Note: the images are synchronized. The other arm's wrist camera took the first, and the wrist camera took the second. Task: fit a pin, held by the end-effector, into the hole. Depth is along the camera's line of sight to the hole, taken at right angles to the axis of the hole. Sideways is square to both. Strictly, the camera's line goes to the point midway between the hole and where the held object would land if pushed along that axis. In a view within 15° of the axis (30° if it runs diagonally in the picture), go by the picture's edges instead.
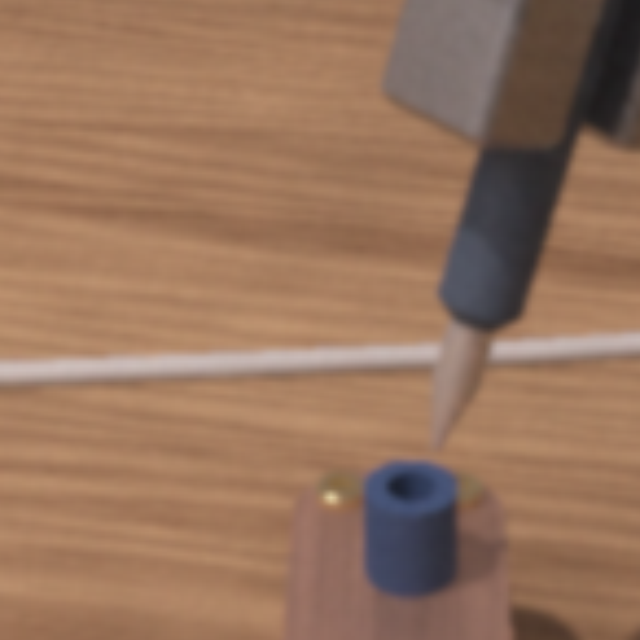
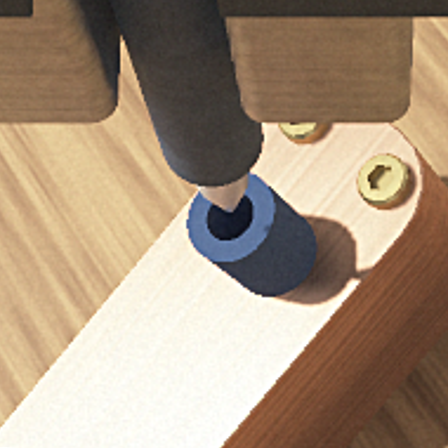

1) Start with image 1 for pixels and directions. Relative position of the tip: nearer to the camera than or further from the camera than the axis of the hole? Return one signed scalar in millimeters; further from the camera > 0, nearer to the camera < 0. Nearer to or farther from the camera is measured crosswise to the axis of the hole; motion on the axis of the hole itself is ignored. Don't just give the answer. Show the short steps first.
Image 1: tip at (435, 449), hole at (411, 486)
Image 2: tip at (230, 209), hole at (230, 215)
Let g be the gap along the axis, d the offset away from image 1's camera, and s the offset to the right in image 1
s ≈ 2.6 mm
In image 1 it looks 4.0 mm out along the axis: 0.81 g + 0.58 d = 4.0
In image 2 it looks -0.6 mm across the axis (down is positive): -1.0 d + 0.02 s = -0.6
Solving: g = 4.5 mm, d = 0.7 mm
Answer: 0.7
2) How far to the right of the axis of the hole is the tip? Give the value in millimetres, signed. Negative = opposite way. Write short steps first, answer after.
Tip at (435, 449), hole at (411, 486)
Gap along the axis ≈ 4.4 mm
Pushed straight in, it lands at (435, 483)
Its miss has a component of 24.2 px to the right
Scale that way ≈ 9.38 px/mm
Offset = 24.2 / 9.38 = 2.6 mm
Answer: 2.6
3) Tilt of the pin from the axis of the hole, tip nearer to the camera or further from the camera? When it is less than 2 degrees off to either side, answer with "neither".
nearer
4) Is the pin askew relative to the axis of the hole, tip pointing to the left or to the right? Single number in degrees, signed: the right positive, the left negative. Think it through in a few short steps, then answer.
Tip at (435, 449)
30 mm back along its center line: (517, 181)
If it were straight, that would be at (438, 196)
The difference has a component of 80.8 px to the right
At about 10.07 px/mm, that's 80.8 / 10.07 = 8.0 mm
Its tail end leans asin(8.0 / 30) = 15° that way, so its tip points to the left
Answer: -15
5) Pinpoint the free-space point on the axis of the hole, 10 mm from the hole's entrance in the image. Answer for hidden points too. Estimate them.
(411, 408)
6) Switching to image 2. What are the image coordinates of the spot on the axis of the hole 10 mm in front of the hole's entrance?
(184, 177)
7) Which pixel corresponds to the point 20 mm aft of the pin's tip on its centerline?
(207, 121)
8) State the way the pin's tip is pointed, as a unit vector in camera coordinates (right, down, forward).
[0.00, 0.20, 0.98]
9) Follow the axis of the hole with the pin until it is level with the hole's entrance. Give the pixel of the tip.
(249, 225)
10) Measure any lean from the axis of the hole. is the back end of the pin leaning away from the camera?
no
